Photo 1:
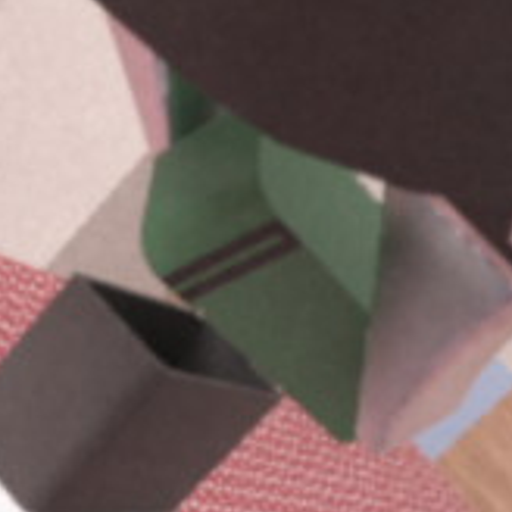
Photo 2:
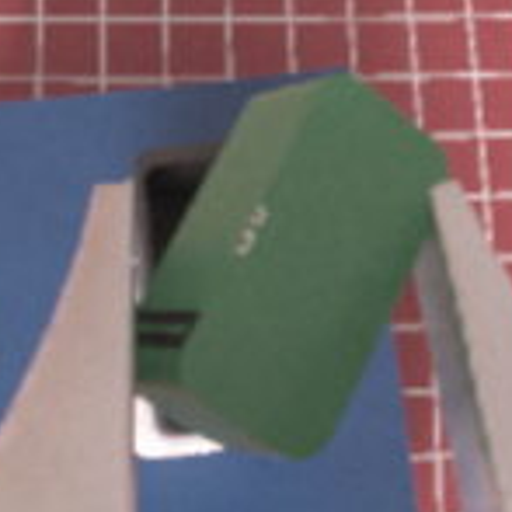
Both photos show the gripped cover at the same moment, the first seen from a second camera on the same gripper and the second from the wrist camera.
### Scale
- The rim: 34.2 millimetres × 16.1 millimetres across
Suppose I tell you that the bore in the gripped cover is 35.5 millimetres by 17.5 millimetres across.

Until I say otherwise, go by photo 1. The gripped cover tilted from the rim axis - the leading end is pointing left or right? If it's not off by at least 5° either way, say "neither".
left

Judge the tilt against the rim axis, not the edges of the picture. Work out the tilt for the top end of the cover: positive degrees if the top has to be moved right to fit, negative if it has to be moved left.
-18°

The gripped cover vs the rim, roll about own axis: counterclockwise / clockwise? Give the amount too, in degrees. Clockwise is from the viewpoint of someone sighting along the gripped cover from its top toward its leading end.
clockwise, 36°

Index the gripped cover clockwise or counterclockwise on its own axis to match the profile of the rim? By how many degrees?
counterclockwise, 36°

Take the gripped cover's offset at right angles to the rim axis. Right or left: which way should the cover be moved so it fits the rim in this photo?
left

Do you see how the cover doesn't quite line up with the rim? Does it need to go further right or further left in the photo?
It needs to go further left.

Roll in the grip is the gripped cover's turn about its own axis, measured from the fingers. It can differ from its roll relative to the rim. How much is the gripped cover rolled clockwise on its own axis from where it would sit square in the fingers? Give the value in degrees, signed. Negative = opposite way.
31

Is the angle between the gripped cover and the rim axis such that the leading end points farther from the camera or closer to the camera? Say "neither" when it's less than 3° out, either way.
farther

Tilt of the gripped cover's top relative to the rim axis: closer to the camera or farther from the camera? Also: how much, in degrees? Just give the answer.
closer, 20°

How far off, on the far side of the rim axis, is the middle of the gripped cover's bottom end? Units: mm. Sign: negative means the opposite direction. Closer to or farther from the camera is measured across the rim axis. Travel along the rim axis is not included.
-1

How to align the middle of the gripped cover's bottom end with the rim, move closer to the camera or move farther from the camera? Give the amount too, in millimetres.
farther, 1 mm
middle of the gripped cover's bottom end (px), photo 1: [258, 301]
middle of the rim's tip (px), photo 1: [188, 339]
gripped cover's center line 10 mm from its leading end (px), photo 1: [335, 265]
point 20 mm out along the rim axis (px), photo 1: [312, 210]
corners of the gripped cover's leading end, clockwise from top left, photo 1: [156, 137], [354, 335], [352, 459], [132, 259]
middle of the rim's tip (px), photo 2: [216, 283]
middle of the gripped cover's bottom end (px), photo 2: [249, 267]
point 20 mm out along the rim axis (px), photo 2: [234, 255]
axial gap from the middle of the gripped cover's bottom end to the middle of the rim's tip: 9 mm
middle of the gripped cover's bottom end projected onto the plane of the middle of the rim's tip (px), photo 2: [241, 279]
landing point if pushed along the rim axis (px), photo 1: [204, 357]

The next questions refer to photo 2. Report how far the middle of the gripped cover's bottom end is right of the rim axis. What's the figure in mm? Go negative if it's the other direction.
3

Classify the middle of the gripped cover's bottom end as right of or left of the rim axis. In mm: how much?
right, 3 mm

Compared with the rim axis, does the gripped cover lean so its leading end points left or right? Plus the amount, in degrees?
left, 25°

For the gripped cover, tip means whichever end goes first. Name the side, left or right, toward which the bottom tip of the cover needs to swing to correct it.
right
